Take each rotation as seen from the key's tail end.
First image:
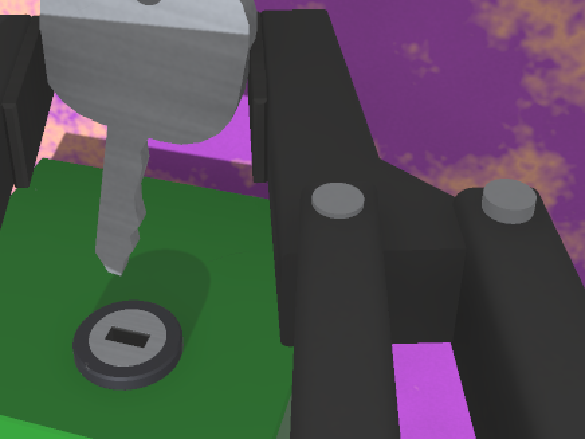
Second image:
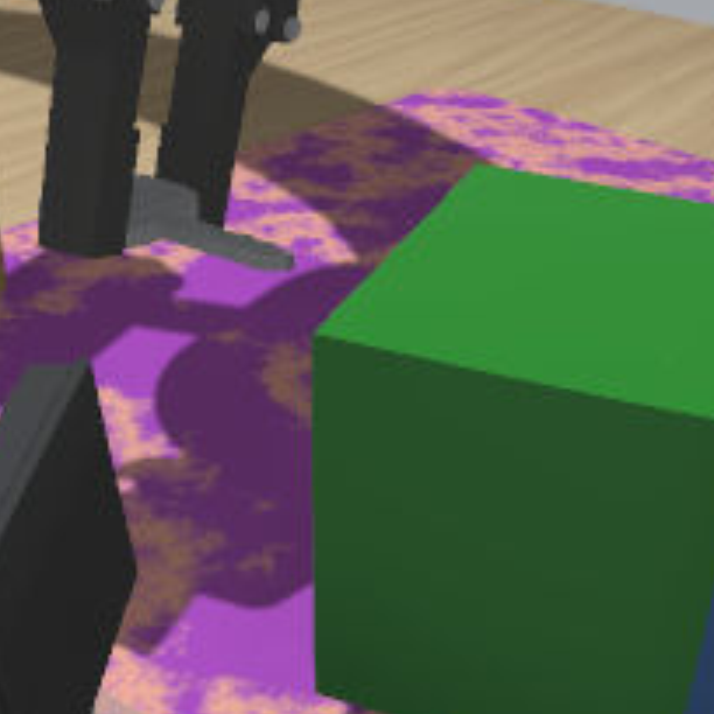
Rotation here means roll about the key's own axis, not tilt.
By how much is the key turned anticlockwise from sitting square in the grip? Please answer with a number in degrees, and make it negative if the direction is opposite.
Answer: -16
